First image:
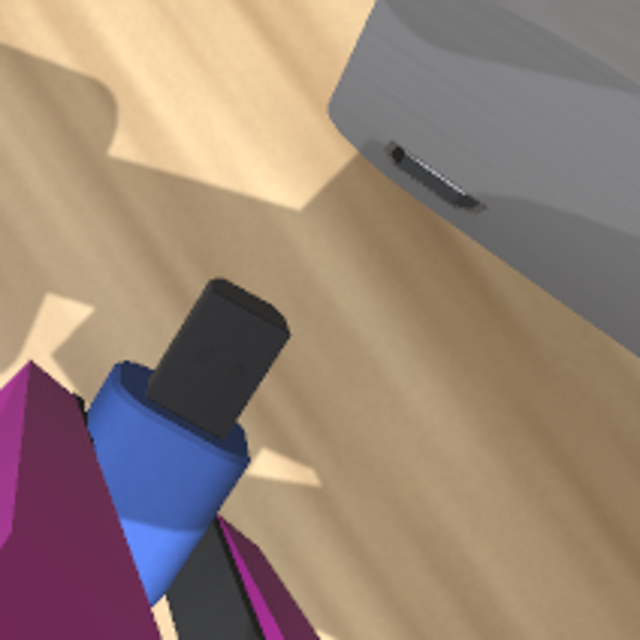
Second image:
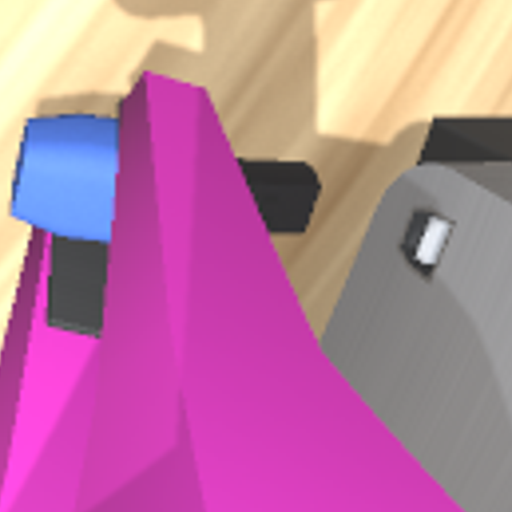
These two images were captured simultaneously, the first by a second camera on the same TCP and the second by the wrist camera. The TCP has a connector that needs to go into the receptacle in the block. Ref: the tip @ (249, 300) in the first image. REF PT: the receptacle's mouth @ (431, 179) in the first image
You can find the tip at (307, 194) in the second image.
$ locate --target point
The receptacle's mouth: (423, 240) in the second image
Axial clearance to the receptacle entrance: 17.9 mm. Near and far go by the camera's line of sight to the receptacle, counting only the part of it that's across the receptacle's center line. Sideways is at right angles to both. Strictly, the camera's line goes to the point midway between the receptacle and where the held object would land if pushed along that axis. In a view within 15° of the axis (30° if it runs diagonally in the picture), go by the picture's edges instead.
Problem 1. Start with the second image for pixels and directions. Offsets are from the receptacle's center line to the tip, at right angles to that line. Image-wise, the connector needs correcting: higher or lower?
Lower

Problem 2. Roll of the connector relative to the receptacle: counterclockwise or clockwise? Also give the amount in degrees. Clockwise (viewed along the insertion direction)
11° clockwise

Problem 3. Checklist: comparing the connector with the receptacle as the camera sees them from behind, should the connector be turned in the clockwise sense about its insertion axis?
No

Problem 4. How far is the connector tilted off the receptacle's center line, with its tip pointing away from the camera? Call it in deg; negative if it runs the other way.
-15

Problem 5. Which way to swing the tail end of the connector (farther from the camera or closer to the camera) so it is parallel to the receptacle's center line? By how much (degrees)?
15° closer
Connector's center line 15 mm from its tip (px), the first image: (167, 432)
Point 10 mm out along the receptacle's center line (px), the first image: (359, 269)
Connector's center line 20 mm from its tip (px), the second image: (142, 183)
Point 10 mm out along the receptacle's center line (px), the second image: (359, 242)
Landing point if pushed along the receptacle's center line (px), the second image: (424, 195)
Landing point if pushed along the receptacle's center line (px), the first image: (373, 147)

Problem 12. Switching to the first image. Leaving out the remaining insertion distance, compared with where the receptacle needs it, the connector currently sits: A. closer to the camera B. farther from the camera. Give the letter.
B

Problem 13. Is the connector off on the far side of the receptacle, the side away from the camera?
Yes
